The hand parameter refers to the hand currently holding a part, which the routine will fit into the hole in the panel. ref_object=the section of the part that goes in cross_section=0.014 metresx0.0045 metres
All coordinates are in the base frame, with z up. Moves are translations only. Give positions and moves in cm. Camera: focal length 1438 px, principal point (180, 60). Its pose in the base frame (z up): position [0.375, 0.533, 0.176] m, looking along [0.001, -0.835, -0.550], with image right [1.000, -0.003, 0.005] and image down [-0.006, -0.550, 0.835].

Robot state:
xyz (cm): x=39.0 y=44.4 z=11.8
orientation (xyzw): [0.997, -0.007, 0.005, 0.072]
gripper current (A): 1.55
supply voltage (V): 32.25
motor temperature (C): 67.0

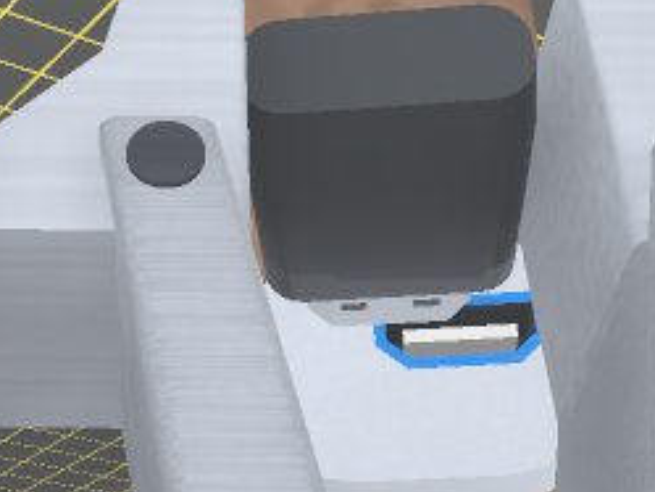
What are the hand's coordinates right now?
x=39.0 y=44.4 z=11.8
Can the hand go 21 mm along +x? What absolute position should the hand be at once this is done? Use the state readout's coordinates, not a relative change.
x=41.1 y=44.4 z=11.8
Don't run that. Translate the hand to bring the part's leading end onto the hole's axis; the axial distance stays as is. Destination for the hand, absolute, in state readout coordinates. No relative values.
x=39.7 y=44.5 z=11.4
